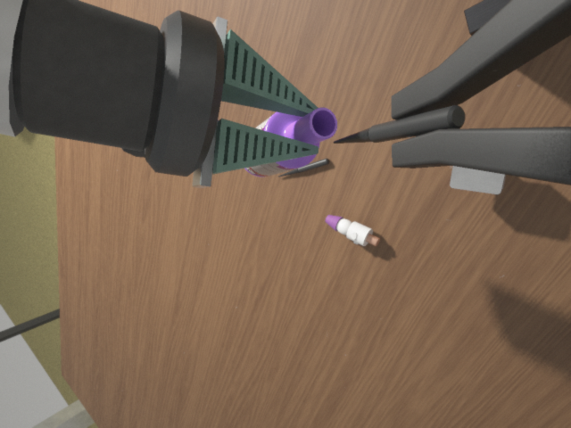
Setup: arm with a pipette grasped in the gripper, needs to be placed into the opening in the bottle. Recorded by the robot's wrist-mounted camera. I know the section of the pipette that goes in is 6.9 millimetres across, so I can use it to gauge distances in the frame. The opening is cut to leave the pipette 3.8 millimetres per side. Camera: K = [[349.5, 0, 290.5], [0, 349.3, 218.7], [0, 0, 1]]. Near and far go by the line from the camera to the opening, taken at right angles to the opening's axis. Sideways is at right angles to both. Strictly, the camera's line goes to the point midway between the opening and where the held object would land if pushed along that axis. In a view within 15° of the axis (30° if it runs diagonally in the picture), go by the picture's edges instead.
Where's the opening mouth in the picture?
(323, 123)
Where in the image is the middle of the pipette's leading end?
(334, 142)
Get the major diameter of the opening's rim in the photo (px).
26
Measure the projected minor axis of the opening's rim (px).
23
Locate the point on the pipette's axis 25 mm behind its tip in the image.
(359, 137)
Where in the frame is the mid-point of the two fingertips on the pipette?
(403, 132)
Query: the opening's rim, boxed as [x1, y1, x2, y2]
[312, 110, 335, 136]
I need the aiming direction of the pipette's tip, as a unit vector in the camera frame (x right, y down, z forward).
[-0.37, -0.10, 0.92]
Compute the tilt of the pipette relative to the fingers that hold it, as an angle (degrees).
6
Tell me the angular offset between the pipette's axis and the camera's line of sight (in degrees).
29
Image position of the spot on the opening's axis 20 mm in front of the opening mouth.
(342, 114)
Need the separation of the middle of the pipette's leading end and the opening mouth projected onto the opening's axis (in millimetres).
6
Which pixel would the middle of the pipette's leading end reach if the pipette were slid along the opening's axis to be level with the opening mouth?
(329, 144)
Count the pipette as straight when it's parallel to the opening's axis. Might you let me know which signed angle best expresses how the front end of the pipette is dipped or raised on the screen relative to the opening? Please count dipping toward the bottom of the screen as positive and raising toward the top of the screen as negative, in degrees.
-4°
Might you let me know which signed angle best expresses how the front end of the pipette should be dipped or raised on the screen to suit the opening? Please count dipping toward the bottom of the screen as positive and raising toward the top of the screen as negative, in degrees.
+4°
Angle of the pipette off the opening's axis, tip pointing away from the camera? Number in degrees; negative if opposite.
2
